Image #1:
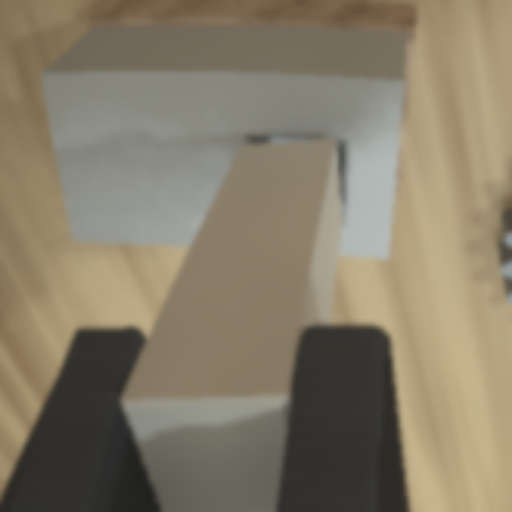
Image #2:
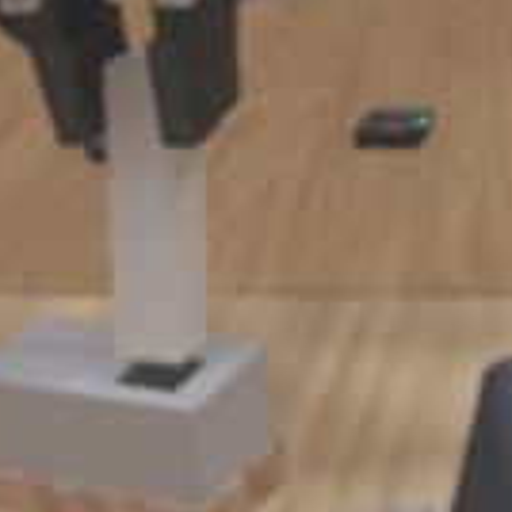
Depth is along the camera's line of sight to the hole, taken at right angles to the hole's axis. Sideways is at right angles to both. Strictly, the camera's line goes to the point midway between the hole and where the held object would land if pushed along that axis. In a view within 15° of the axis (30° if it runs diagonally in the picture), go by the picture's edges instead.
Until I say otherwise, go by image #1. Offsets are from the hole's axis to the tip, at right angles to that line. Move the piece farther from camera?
Yes
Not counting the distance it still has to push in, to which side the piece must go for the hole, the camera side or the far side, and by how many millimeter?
To the far side, 2 mm.
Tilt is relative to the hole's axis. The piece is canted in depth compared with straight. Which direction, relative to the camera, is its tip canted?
Away from the camera
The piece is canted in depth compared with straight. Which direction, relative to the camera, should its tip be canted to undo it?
Toward the camera
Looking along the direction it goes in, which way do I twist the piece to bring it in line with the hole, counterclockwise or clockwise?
Twist it 6° clockwise.
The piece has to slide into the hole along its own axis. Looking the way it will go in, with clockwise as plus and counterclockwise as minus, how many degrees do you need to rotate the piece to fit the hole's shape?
+6°
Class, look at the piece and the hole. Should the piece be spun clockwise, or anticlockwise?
clockwise
